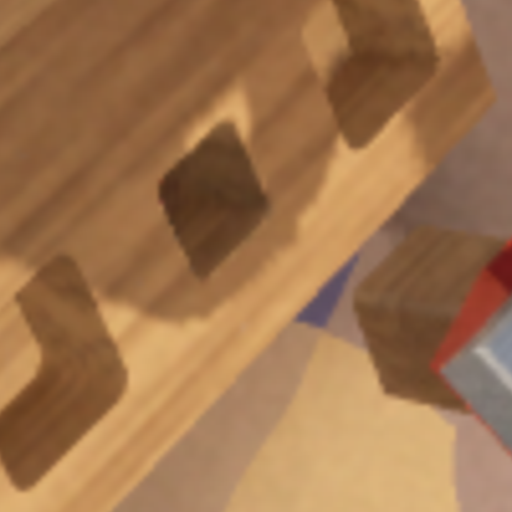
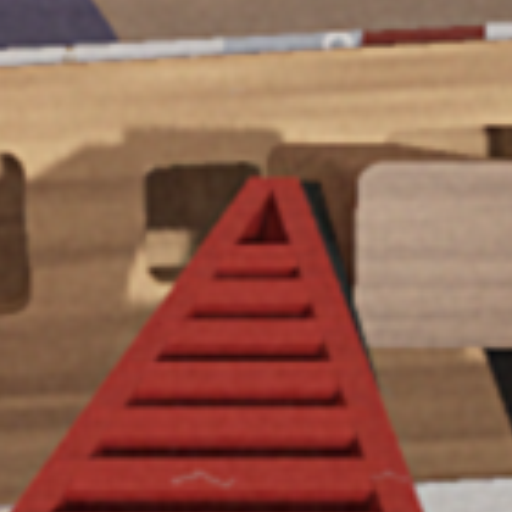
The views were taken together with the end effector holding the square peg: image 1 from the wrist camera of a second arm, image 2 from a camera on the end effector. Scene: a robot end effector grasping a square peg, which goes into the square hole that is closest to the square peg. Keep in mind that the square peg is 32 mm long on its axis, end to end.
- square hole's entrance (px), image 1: [217, 199]
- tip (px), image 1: [407, 310]
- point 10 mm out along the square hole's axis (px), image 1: [282, 209]
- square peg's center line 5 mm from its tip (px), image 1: [445, 318]
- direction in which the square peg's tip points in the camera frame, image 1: [-0.66, -0.08, 0.75]
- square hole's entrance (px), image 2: [205, 222]
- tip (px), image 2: [336, 213]
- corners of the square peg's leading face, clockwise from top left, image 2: [267, 142], [409, 142], [406, 284], [264, 284]
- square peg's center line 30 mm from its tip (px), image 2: [438, 251]
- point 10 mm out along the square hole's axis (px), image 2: [219, 233]
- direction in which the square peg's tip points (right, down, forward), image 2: [-0.01, -0.09, 1.00]
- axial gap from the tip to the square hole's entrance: 31.9 mm
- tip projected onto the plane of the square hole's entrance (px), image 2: [270, 184]
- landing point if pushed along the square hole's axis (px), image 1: [188, 270]
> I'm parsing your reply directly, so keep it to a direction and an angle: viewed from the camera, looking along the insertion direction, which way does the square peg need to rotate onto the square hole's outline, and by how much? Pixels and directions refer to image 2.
counterclockwise 3°
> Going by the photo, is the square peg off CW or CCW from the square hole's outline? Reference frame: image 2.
It's off 3° CW.
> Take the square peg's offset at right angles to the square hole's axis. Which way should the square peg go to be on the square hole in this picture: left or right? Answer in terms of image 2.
left
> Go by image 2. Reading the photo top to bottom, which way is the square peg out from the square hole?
Toward the top
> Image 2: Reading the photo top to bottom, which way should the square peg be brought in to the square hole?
Toward the bottom
